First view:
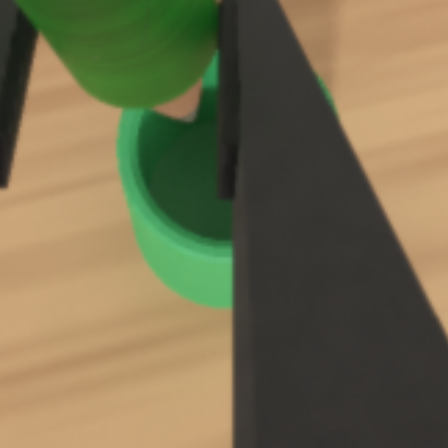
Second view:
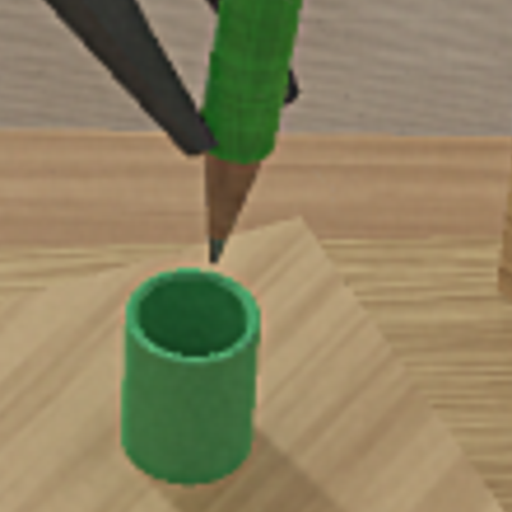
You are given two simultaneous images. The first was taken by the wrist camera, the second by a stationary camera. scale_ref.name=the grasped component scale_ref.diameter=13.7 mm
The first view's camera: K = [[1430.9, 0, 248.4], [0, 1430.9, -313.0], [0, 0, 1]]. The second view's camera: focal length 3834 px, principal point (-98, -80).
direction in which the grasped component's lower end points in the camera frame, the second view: [-0.10, 0.83, 0.55]
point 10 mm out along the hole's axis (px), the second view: (195, 272)
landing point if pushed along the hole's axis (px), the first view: (190, 140)
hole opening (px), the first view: (229, 141)
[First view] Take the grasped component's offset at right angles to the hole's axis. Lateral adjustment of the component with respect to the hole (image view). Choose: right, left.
Right
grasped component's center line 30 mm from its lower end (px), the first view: (134, 15)
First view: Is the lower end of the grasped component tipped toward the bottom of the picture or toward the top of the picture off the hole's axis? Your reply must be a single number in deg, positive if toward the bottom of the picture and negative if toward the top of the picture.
0
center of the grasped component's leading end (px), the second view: (213, 262)
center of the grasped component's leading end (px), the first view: (188, 114)
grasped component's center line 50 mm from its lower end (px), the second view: (256, 29)
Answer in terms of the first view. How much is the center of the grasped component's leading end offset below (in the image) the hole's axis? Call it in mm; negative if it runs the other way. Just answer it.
-0.1
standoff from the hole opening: 9.9 mm
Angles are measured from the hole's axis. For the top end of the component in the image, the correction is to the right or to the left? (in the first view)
right
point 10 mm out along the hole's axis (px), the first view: (230, 115)
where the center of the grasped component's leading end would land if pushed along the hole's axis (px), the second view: (210, 303)
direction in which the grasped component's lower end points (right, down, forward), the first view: [0.11, 0.52, 0.84]
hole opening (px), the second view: (193, 313)
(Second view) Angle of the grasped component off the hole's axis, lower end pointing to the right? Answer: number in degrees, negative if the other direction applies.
-6
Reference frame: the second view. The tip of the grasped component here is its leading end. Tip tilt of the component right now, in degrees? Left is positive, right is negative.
+6°
